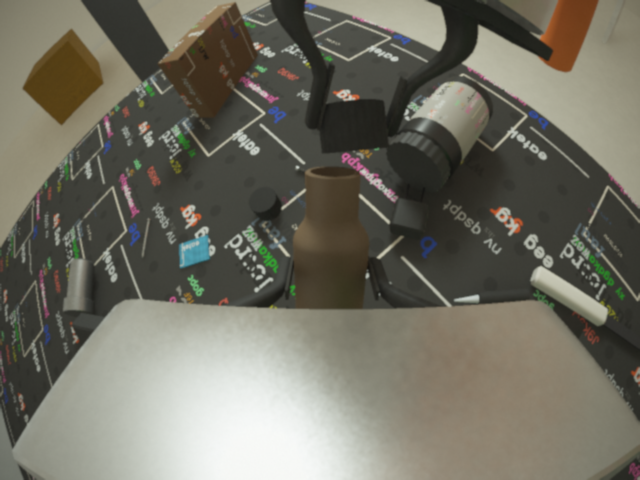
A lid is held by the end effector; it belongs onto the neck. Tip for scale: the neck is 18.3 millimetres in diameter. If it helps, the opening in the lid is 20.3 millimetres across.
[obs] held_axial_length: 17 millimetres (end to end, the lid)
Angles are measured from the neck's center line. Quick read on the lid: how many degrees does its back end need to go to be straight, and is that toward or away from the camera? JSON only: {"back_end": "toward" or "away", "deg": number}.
{"back_end": "toward", "deg": 7.1}

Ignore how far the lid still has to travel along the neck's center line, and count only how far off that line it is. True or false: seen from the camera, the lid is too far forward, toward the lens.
False

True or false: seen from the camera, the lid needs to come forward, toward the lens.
True

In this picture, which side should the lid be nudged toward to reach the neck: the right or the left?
It should be nudged toward the left.

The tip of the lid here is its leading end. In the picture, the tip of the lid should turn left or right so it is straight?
left

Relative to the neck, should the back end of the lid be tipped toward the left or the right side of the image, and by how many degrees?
Toward the right side, 8.1 degrees
